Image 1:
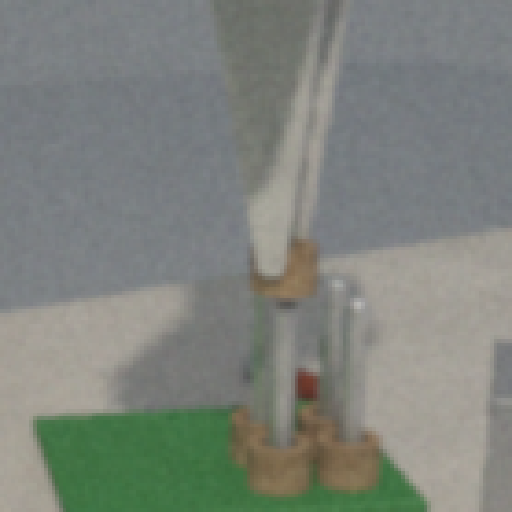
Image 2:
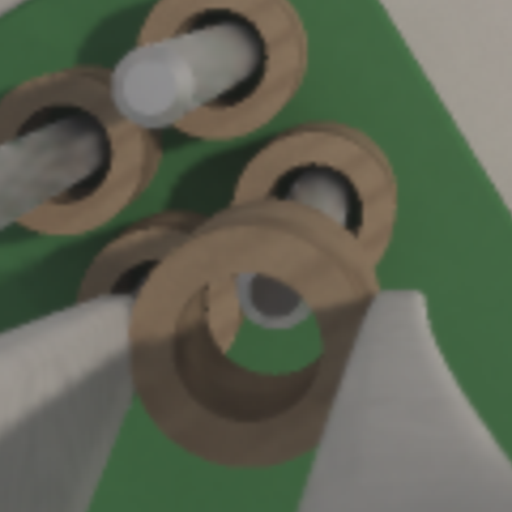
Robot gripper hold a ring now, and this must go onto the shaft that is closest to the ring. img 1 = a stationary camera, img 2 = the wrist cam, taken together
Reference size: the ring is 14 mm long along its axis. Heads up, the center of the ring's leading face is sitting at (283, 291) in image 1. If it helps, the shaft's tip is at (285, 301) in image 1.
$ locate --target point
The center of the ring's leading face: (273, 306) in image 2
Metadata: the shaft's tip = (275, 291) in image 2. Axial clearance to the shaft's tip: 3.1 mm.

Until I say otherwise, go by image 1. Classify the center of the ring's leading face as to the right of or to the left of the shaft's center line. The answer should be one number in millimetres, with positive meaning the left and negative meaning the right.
0.7
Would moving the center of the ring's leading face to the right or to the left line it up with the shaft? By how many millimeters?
Right, 0.7 mm
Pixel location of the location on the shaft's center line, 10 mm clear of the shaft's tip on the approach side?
(286, 267)
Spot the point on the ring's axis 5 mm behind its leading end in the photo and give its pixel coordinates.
(284, 273)
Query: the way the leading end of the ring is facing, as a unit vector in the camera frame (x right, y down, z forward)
[-0.06, 0.94, 0.32]
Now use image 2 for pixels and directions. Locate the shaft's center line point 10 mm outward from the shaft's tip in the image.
(263, 317)
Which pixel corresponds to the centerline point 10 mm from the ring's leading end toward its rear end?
(254, 335)
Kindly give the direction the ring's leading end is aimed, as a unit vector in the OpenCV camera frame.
[0.04, 0.00, 1.00]
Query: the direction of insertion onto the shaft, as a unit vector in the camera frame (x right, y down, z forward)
[-0.01, 0.01, 1.00]
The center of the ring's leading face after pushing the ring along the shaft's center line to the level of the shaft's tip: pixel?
(276, 299)
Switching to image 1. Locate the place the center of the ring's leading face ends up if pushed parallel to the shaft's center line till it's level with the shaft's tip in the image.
(283, 301)
